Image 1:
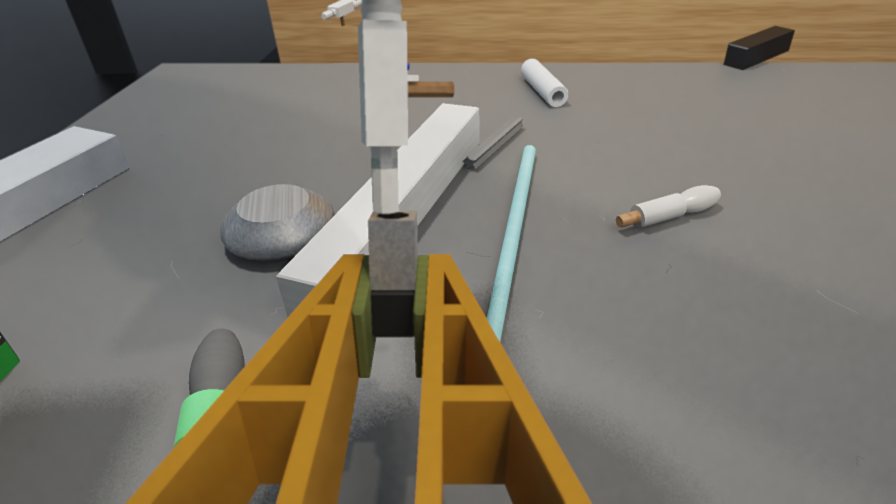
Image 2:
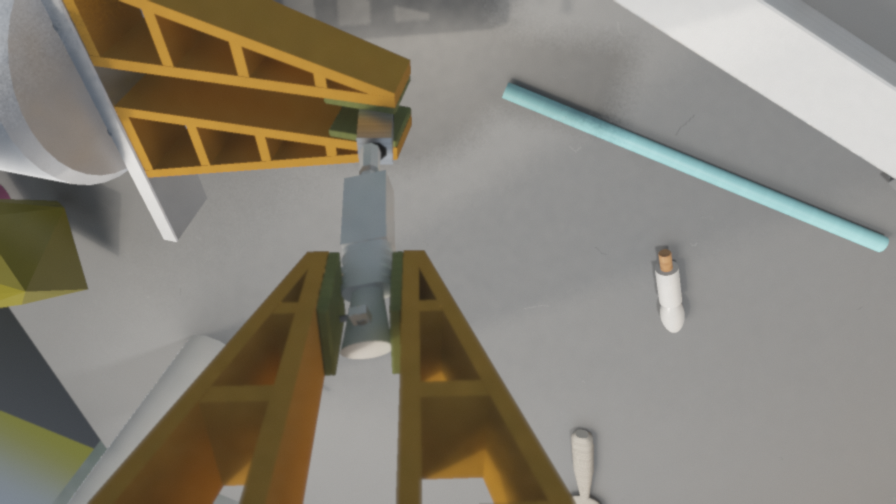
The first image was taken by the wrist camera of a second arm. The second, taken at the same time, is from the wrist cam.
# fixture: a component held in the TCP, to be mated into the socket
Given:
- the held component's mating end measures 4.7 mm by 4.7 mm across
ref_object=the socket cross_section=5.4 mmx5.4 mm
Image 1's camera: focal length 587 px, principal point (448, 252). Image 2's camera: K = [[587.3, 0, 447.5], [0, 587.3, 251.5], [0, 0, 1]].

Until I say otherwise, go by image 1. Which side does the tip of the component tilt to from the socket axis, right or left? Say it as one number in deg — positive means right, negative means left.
0
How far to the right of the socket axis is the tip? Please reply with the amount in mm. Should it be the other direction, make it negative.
-1.4
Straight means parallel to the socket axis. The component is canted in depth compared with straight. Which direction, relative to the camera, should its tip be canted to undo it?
Away from the camera
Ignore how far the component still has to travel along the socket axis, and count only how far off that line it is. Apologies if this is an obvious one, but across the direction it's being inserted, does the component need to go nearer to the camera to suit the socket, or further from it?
further
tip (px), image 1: (385, 211)
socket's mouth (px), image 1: (393, 215)
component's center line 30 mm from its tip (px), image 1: (381, 42)
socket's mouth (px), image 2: (375, 151)
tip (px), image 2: (370, 150)
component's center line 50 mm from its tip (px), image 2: (367, 316)
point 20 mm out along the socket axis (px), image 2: (371, 207)
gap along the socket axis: 1.1 mm
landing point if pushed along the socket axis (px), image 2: (370, 147)
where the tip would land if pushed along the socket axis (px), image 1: (385, 216)
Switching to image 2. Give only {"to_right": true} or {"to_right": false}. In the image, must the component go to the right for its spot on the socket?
{"to_right": true}
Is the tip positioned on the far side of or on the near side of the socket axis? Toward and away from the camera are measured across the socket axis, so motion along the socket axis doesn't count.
near side
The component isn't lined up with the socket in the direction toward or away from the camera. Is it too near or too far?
Too near
